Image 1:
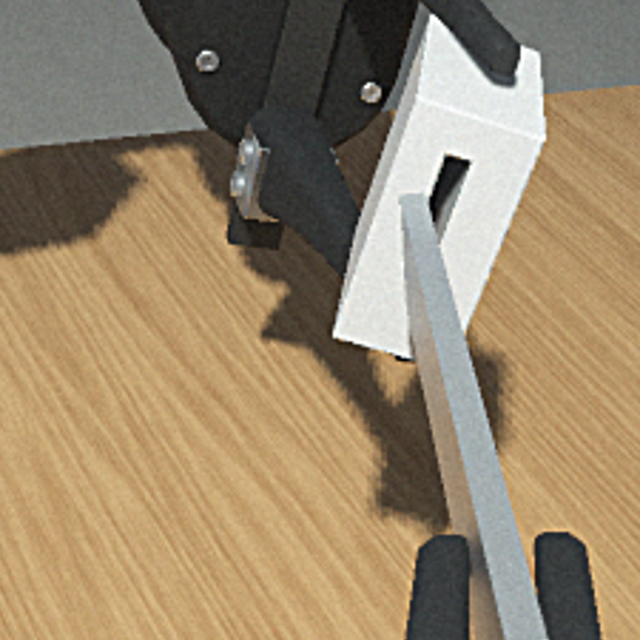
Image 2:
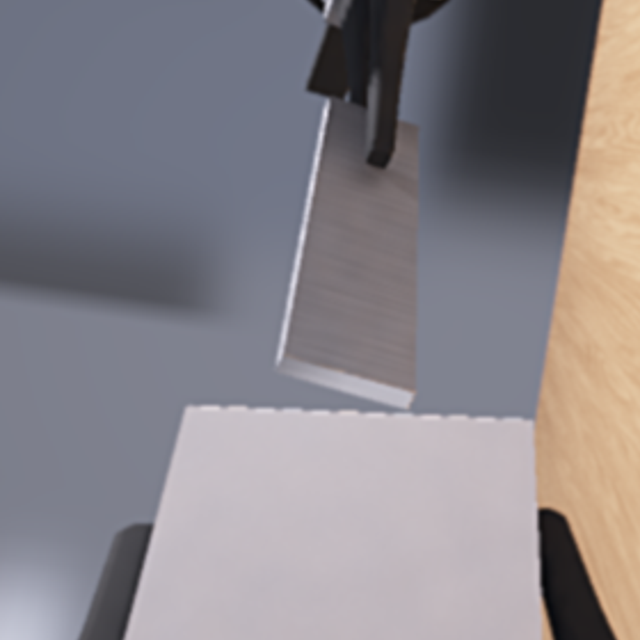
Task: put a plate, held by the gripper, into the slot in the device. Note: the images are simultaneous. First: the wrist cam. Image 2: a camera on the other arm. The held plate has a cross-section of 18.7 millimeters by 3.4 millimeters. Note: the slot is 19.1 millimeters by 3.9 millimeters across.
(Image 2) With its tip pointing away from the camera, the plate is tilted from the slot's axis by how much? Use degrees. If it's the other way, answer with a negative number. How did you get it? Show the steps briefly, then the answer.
Tip at (345, 383)
50 mm back along its center line: (364, 192)
If it were straight, that would be at (375, 149)
The difference has a component of 40.9 px farther from the camera
At about 4.5 px/mm, that's 40.9 / 4.5 = 9.1 mm
Its rear end leans asin(9.1 / 50) = 10° that way, so its tip points closer to the camera
Final answer: -10
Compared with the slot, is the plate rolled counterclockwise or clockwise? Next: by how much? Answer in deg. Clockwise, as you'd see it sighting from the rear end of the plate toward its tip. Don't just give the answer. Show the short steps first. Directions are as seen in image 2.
Across its tip, its midline runs from (278, 363) to (411, 401)
Matched to the slot, that would run from (276, 382) to (415, 383)
So it's rolled about 20° counterclockwise
Final answer: Counterclockwise, 20 deg
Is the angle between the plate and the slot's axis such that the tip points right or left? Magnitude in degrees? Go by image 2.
Right, 1 deg
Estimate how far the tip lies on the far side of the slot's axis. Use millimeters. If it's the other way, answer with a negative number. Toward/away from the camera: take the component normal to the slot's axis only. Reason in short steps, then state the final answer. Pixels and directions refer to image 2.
Image 2: tip at (345, 383), slot at (325, 449)
Image 1: tip at (415, 251), slot at (437, 215)
Let g be the gap along the axis, d the offset away from image 2's camera, and s the offset to the right in image 2
s ≈ 1.5 mm
In image 2 it looks 9.0 mm out along the axis: 0.83 g - 0.56 d = 9.0
In image 1 it looks -2.6 mm across the axis (right is positive): 1.0 d - 0.1 s = -2.6
Solving: g = 9.2 mm, d = -2.4 mm
Final answer: -2.4
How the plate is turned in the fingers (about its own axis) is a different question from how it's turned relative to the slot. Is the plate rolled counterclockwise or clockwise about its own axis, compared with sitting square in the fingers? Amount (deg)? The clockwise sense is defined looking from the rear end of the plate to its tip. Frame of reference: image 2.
0 deg
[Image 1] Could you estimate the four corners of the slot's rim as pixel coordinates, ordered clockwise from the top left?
(446, 155), (471, 163), (429, 272), (405, 264)
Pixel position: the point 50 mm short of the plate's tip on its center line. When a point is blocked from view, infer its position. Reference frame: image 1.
(472, 491)
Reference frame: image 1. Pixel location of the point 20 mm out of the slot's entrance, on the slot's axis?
(430, 286)
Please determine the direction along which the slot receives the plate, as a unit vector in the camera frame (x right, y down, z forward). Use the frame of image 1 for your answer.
[-0.03, -0.47, 0.88]
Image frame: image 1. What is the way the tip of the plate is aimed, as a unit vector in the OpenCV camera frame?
[-0.21, -0.48, 0.85]
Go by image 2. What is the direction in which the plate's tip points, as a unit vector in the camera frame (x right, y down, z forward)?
[-0.02, 0.58, -0.82]
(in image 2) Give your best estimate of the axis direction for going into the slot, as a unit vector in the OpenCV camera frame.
[-0.06, 0.71, -0.70]
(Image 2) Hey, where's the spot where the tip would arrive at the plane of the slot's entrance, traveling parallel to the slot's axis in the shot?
(338, 440)
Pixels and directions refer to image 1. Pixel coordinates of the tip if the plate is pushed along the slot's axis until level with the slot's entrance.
(419, 220)
